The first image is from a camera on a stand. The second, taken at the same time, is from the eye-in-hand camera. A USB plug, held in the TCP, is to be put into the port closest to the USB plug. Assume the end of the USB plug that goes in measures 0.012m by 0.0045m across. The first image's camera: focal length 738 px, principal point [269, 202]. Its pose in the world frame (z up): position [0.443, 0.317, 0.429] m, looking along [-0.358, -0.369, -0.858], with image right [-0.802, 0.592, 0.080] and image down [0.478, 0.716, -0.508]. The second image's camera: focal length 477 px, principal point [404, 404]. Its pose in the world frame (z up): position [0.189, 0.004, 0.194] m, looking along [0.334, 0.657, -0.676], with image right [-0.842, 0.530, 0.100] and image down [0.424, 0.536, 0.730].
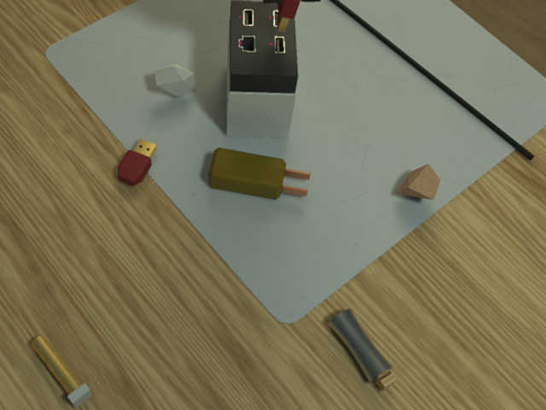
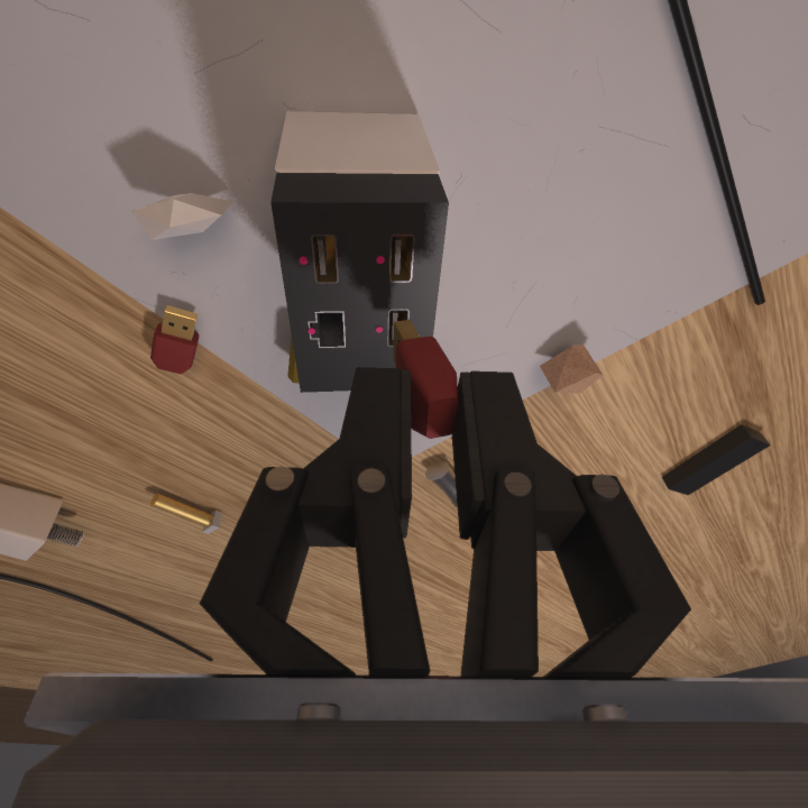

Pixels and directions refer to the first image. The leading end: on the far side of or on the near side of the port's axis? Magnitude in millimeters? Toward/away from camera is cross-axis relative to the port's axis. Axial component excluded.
far side, 5.1 mm
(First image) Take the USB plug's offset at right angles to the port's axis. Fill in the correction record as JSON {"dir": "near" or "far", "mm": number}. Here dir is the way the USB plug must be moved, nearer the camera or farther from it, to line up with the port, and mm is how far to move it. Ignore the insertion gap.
{"dir": "near", "mm": 5.1}
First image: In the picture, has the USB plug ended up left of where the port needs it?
Yes
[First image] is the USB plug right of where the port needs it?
no
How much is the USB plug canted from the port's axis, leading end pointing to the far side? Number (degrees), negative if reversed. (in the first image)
-8
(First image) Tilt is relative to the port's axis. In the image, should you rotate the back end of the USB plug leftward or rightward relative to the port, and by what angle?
Leftward, 9°
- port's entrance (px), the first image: [279, 44]
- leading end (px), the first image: [280, 25]
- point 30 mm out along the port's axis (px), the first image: [284, 9]
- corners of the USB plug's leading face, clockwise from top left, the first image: [276, 18], [283, 19], [284, 32], [277, 31]
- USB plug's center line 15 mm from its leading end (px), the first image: [287, 5]
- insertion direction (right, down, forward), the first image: [-0.08, 0.51, 0.86]
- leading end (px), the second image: [401, 340]
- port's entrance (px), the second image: [398, 328]
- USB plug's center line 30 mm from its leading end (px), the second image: [438, 412]
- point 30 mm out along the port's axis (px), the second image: [409, 404]
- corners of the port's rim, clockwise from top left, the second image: [389, 310], [408, 310], [405, 345], [388, 345]
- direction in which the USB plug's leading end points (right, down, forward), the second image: [-0.28, -0.62, 0.73]
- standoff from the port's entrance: 11.6 mm
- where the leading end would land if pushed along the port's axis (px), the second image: [397, 313]
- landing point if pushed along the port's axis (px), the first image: [278, 38]
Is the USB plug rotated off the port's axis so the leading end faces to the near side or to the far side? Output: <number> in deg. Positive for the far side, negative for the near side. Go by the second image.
5
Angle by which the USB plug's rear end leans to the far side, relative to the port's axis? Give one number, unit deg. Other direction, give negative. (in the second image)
-5
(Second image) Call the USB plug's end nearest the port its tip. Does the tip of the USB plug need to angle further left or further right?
Further right
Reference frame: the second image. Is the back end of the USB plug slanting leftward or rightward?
It slants rightward.
